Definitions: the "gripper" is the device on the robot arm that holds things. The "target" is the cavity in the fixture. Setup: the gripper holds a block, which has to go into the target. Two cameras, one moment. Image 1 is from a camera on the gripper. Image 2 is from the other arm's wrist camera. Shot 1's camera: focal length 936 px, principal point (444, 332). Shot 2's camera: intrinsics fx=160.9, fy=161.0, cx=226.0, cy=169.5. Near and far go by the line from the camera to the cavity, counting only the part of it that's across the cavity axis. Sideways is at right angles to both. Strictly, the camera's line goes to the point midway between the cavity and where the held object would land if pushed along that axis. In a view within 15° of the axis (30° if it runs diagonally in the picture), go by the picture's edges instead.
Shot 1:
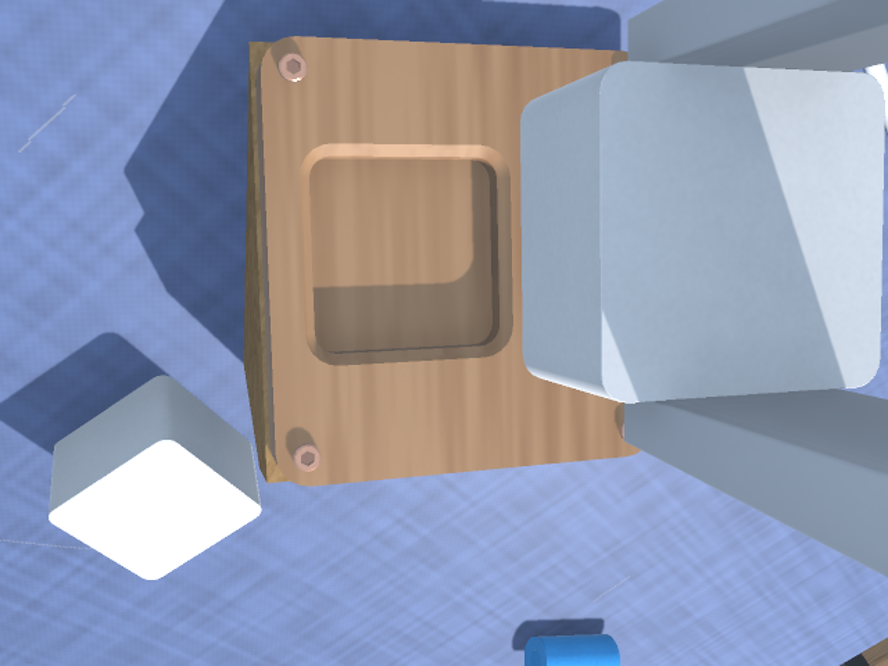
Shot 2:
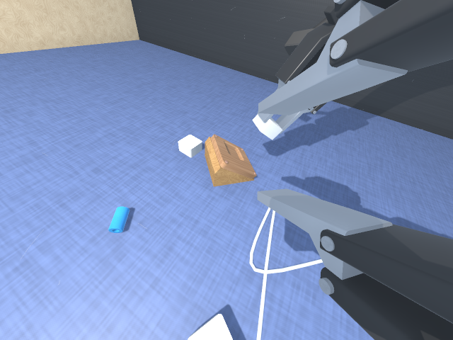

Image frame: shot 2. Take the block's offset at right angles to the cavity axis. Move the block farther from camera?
Yes
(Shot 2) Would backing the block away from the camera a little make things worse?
No
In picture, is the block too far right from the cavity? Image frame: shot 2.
Yes
